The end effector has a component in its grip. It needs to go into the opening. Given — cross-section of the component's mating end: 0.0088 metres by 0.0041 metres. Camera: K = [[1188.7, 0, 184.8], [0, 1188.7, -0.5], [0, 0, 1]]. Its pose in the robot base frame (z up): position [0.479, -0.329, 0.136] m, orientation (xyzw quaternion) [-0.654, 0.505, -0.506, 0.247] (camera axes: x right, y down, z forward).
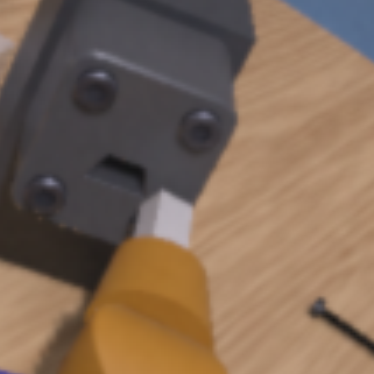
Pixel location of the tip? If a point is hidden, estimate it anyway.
(171, 207)

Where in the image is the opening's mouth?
(120, 174)

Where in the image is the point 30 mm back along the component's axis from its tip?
(150, 331)

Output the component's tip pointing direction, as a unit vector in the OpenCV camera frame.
[0.08, -0.41, 0.91]

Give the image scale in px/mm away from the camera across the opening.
5.3

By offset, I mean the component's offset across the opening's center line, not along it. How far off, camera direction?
4.4 mm too far from the camera.

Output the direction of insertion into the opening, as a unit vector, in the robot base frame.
[1.00, 0.00, 0.00]

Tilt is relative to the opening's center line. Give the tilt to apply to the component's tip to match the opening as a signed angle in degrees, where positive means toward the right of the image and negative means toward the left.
-6°

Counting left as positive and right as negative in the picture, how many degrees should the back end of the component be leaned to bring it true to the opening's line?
-6°

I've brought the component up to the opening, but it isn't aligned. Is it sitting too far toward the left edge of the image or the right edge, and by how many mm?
The right edge, 8.2 mm

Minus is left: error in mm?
8.2 mm

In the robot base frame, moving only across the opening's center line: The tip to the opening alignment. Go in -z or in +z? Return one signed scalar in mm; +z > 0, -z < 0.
0.9
